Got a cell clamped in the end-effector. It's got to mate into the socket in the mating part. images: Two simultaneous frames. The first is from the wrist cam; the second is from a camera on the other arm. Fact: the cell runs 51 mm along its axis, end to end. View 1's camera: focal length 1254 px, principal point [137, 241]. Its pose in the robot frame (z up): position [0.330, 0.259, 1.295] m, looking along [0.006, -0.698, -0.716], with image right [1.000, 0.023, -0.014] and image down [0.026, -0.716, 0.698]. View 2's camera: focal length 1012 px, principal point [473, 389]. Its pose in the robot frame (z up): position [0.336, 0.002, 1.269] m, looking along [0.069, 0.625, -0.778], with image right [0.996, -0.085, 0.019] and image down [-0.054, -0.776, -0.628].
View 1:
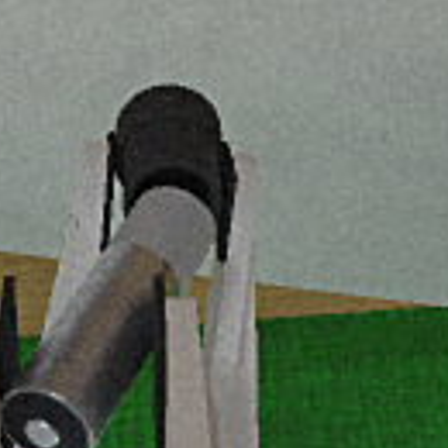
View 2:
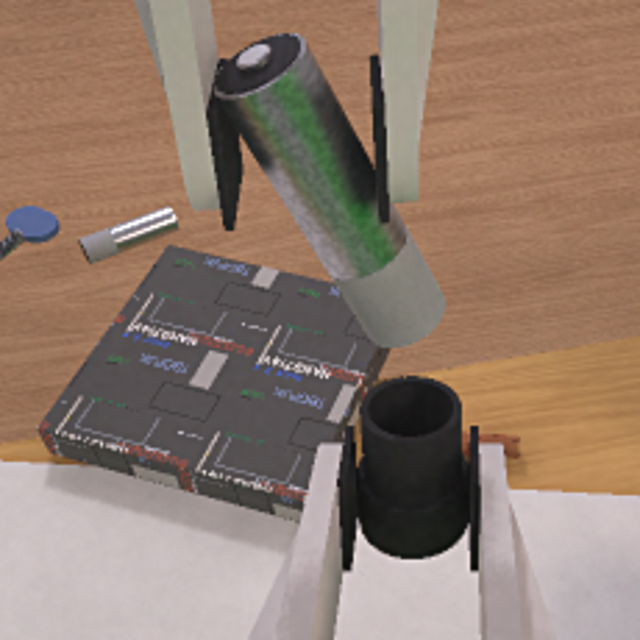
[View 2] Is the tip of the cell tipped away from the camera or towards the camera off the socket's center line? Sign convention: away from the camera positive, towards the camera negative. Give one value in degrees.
7
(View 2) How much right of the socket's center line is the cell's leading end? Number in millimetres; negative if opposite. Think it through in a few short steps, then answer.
Tip at [407, 317], socket at [410, 407]
Gap along the axis ≈ 15.1 mm
Pushed straight in, it lands at [409, 387]
Its miss has a component of 0.7 px left
Scale that way ≈ 5.74 px/mm
Offset = 0.7 / 5.74 = 0.1 mm
So: -0.1
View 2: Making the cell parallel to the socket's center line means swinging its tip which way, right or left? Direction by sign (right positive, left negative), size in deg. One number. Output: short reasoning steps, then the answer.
Tip at [407, 317]
50 mm back along its center line: [257, 62]
If it were straight, that would be at [398, 17]
The difference has a component of 141.2 px left
At about 7.47 px/mm, that's 141.2 / 7.47 = 18.9 mm
Its rear end leans asin(18.9 / 50) = 22° that way, so its tip points right
So: -22
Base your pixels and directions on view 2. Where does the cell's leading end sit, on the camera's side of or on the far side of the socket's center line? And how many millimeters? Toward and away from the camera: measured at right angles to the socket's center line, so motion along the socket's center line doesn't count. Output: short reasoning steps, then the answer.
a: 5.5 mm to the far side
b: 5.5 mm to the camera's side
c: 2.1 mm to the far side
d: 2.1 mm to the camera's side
View 2: tip at [407, 317], socket at [410, 407]
View 1: tip at [176, 222], socket at [172, 204]
Let g be the gap along the axis, d the offset away from view 2's camera, and s the offset to the right in view 2
s ≈ -0.1 mm
In view 2 it looks 15.1 mm out along the axis: 0.76 g + 0.65 d = 15.1
In view 1 it looks 3.0 mm out along the axis: 0.51 g - 0.85 d + 0.09 s = 3.0
Solving: g = 15.1 mm, d = 5.5 mm
So: a
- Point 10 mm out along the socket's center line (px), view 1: [173, 234]
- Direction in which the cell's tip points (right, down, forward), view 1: [0.38, -0.57, 0.73]
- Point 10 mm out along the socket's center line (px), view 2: [409, 362]
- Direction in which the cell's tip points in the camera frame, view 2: [0.36, 0.63, 0.69]
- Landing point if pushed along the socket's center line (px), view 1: [173, 176]
